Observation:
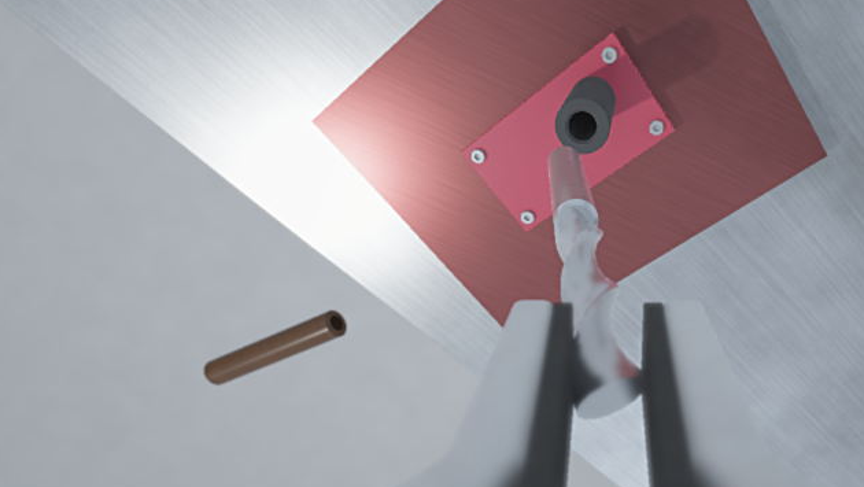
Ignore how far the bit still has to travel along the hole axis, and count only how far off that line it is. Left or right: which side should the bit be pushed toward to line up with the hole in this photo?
right

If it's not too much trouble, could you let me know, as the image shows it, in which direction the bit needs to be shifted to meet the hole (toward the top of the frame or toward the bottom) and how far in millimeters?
Toward the top of the frame, 1 mm

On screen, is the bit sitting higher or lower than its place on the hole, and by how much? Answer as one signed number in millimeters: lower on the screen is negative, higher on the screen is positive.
-1 mm

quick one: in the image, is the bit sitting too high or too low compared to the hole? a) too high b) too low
b

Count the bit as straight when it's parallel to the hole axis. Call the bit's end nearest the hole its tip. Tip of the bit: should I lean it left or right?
Right.

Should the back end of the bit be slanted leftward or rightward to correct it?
It should be slanted leftward.

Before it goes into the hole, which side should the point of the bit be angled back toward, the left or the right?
It should be angled back toward the right.
